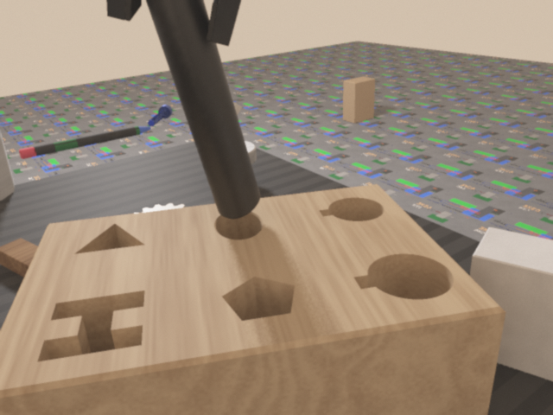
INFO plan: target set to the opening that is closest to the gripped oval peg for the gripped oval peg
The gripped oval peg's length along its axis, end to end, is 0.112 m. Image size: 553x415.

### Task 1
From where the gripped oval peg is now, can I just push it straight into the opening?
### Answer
Not yet. Swing the gripped oval peg's upper end 12° to the right and 3° further from the camera, pivoting on its bottom. Roll it 13° anticlockwise, as seen from its upper end. Shift the gripped oval peg 1.3 mm to the left and 4.2 mm nearer to the camera. Then guide it straight in.

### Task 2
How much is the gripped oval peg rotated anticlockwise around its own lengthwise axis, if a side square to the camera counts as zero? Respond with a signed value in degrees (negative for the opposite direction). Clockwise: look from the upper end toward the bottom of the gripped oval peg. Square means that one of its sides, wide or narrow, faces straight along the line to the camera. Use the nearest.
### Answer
-12

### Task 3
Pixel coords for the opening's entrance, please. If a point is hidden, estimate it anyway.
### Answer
(238, 223)

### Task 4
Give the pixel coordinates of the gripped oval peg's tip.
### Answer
(239, 203)

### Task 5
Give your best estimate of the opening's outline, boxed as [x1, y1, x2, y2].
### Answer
[215, 210, 261, 239]

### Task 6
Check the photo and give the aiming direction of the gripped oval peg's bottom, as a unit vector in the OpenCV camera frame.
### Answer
[0.23, 0.85, 0.48]

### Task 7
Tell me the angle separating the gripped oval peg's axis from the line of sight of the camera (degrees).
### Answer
63

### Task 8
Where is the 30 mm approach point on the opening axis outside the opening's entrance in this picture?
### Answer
(233, 163)

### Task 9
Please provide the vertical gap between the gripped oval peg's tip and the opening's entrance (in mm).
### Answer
8.5

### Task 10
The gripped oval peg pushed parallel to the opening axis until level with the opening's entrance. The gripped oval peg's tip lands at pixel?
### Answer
(241, 219)

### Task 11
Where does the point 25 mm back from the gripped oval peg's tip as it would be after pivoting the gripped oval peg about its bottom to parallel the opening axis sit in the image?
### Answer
(235, 153)

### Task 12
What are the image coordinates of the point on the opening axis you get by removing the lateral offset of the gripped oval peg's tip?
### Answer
(237, 207)
